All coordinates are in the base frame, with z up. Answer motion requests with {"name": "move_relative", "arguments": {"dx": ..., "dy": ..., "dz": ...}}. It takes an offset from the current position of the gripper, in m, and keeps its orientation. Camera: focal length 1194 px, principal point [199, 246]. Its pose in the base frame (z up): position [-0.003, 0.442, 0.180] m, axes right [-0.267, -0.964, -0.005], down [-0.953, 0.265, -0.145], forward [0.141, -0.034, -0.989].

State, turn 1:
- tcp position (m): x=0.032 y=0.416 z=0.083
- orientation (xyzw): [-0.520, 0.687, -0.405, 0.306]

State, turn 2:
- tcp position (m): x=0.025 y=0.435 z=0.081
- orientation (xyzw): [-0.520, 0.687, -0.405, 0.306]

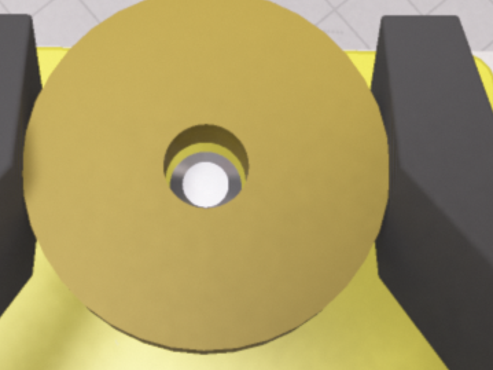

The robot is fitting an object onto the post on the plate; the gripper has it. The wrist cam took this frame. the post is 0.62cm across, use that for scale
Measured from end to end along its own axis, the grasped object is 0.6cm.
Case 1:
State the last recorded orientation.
[-0.520, 0.687, -0.405, 0.306]

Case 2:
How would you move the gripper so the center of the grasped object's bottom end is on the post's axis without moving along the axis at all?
{"name": "move_relative", "arguments": {"dx": 0.000, "dy": 0.000, "dz": 0.000}}

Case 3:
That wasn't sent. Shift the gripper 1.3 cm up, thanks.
{"name": "move_relative", "arguments": {"dx": 0.000, "dy": 0.000, "dz": 0.013}}

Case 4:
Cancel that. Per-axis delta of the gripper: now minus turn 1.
x=-0.007 y=0.019 z=-0.002
